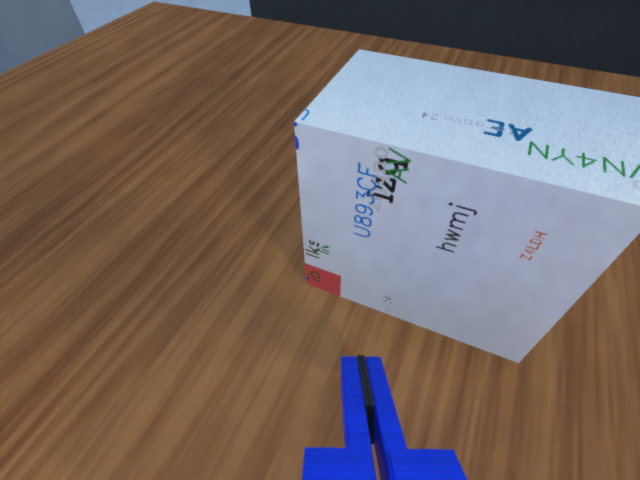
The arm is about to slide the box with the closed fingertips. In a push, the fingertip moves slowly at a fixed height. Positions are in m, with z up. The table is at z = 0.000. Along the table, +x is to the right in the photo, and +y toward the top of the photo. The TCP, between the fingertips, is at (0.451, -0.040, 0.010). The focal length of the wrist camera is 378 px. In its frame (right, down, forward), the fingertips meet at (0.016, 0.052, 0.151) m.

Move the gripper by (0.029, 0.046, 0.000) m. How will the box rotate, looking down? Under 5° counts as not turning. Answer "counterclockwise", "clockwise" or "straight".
straight

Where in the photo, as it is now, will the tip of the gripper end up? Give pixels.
(413, 275)

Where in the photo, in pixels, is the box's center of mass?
(440, 209)

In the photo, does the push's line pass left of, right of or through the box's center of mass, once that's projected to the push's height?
Through it
